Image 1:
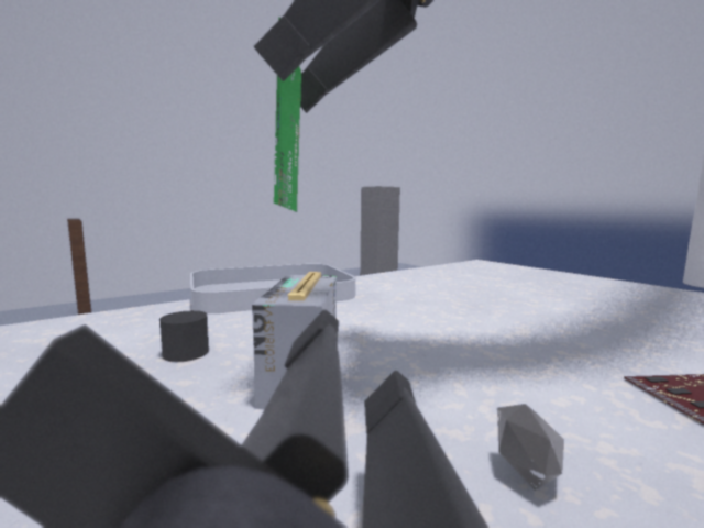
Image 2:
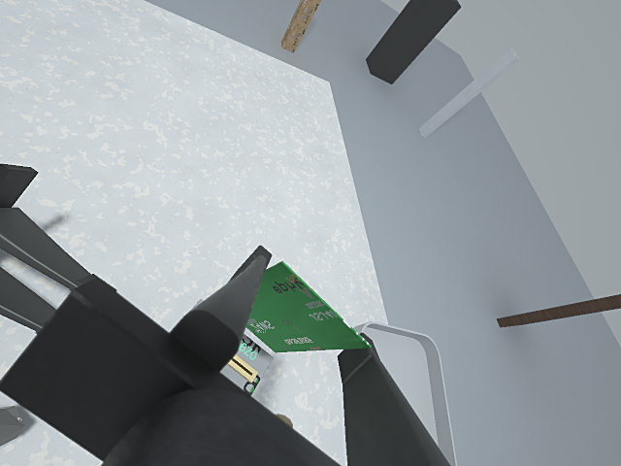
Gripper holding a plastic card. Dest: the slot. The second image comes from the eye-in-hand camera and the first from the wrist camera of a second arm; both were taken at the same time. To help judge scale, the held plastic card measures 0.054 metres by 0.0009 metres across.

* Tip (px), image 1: [286, 208]
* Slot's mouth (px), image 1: [306, 281]
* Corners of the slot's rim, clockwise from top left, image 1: [312, 272], [315, 272], [299, 292], [295, 292]
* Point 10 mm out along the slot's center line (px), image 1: [306, 264]
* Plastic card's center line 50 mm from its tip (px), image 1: [289, 115]
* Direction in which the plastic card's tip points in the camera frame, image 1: [-0.04, 1.00, 0.06]
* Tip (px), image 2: [245, 325]
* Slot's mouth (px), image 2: [223, 351]
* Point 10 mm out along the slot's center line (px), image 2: [227, 350]
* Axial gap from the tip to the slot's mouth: 42 mm
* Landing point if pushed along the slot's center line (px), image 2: [225, 335]
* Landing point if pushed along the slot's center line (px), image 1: [288, 283]

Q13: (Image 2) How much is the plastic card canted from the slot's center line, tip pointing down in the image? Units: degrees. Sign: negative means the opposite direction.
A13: -6

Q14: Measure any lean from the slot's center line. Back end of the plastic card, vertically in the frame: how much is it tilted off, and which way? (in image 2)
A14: 6°, down

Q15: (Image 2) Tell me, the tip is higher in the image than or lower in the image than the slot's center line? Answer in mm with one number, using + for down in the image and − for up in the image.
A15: -9

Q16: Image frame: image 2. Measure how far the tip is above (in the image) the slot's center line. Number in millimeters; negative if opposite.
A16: +9

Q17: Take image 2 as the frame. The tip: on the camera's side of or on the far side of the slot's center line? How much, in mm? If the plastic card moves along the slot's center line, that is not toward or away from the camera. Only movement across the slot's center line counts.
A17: Far side, 6 mm

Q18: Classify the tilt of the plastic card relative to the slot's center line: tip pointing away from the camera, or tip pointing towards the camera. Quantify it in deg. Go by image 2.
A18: Towards, 2°

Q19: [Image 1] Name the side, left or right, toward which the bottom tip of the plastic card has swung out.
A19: left

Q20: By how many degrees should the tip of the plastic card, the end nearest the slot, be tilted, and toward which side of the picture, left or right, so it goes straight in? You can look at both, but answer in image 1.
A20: 3° to the right
